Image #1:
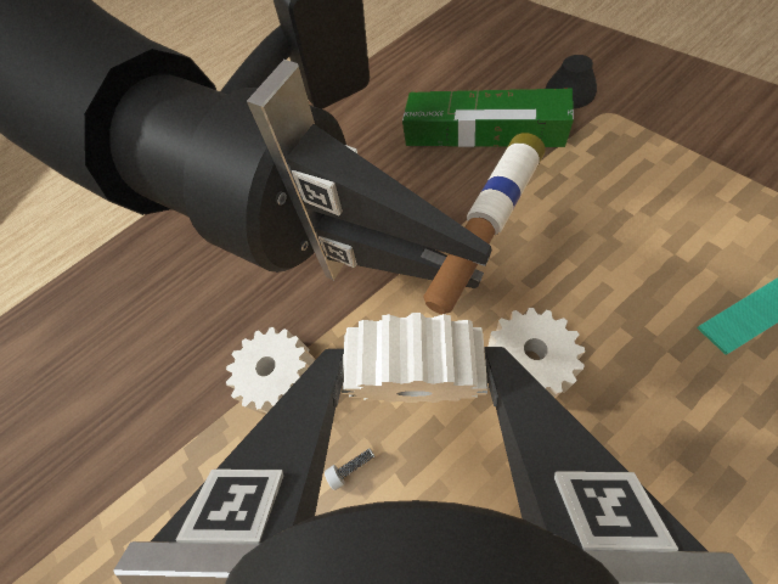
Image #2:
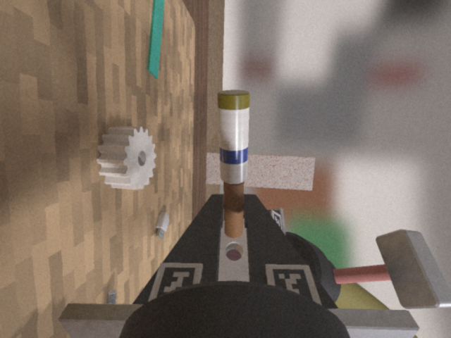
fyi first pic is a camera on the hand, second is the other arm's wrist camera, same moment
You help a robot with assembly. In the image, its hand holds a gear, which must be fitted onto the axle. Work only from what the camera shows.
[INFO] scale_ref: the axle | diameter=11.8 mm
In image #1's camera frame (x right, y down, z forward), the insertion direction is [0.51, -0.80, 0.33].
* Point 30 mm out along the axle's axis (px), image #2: (233, 266)
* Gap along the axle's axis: 13.6 mm
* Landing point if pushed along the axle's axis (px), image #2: (234, 235)
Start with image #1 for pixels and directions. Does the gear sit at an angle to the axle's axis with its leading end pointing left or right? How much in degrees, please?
Left, 30.1°
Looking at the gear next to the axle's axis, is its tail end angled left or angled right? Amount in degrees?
Right, 30.1°
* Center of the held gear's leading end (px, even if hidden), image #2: (234, 251)
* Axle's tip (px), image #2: (233, 233)
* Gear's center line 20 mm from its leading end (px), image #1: (414, 393)
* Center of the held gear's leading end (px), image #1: (413, 336)
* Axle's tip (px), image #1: (435, 307)
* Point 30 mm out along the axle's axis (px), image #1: (394, 378)
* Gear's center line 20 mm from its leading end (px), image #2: (233, 257)
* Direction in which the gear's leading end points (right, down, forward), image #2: [0.00, -0.54, -0.84]
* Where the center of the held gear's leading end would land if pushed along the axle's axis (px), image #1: (431, 305)
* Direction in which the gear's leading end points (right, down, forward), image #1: [0.00, -0.92, 0.39]
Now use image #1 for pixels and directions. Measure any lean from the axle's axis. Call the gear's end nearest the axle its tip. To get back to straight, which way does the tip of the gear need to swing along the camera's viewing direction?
Toward the camera
